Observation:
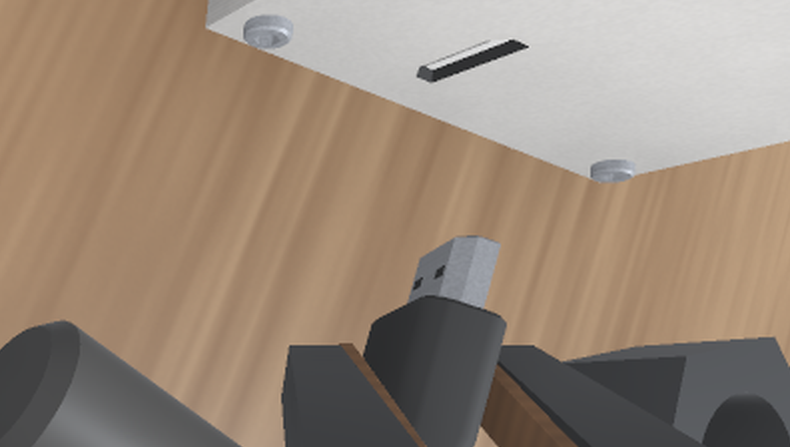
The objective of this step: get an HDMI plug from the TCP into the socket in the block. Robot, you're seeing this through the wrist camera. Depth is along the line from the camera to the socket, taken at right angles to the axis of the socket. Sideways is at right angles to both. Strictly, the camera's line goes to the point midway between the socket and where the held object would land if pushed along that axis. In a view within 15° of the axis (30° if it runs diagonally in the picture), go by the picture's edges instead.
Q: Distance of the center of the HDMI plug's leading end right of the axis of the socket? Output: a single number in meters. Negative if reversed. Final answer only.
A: 0.0006

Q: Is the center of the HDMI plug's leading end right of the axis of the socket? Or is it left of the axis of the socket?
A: right

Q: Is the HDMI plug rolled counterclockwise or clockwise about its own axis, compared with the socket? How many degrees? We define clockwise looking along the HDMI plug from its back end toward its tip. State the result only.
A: 26.3° counterclockwise

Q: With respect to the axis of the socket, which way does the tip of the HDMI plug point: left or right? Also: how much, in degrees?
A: 9.5° right

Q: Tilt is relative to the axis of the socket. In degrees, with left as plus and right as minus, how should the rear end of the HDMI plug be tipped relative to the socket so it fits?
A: -9.5°

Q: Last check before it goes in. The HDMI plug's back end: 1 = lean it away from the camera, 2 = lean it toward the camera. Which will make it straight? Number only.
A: 1

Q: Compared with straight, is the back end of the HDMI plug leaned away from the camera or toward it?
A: Toward the camera
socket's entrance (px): (465, 60)
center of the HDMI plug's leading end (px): (455, 251)
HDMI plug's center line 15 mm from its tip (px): (423, 366)
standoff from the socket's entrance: 0.0250 m
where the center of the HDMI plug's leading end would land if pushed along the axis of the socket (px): (470, 58)
